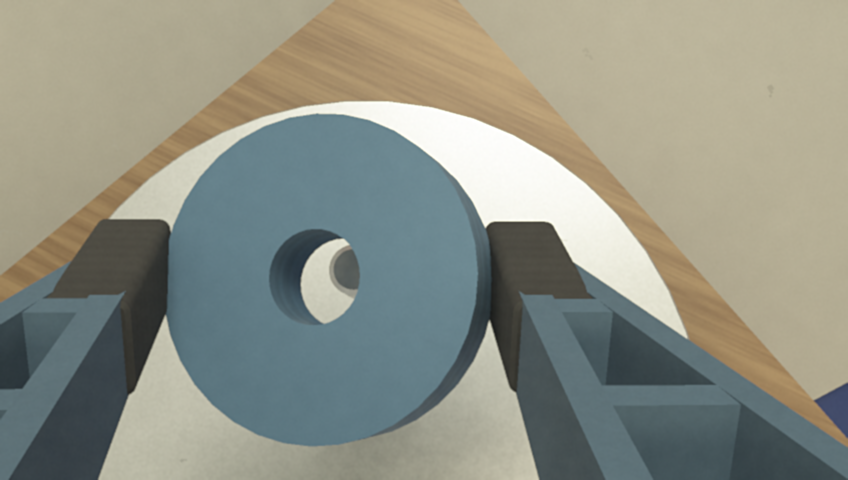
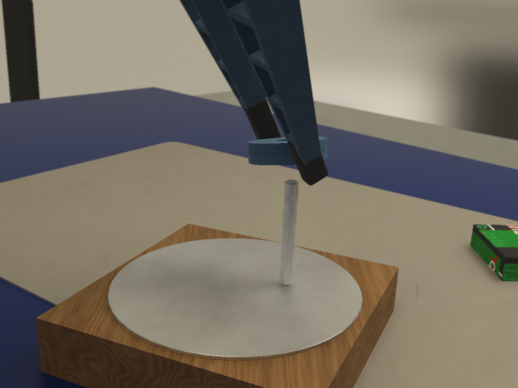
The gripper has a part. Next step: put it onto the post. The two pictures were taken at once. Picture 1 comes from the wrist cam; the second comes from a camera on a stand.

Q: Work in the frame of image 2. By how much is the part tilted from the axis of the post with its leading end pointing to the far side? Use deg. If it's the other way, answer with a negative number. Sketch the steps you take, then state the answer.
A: If it were straight, the part would be seen about 75° from end-on
It's seen about 84° from end-on
Its rear end leans 84 - 75 = 9° to the far side, so its leading end points to the near side
=> -9

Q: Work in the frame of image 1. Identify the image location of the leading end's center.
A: (342, 283)

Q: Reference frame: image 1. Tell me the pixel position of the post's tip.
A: (353, 269)

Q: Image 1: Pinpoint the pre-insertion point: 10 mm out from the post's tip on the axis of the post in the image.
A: (343, 261)

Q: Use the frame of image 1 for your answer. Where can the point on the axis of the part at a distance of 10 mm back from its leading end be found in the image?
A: (315, 277)

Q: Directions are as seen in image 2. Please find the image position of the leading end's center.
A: (287, 160)

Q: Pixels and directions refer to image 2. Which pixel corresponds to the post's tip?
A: (291, 181)

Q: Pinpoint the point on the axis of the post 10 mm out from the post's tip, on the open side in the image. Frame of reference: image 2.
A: (292, 162)

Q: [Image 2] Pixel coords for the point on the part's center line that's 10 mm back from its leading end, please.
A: (286, 141)

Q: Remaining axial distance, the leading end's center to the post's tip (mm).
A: 11.3 mm

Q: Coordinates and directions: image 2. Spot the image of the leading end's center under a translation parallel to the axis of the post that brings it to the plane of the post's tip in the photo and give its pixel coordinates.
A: (286, 181)

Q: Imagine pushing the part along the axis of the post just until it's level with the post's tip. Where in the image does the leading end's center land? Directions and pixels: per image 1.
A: (354, 290)

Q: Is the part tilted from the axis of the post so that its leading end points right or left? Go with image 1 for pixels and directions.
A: right

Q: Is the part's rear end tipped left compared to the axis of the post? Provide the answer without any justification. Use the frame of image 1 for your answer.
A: yes

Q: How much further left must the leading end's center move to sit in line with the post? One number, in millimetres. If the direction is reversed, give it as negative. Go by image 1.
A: 0.1
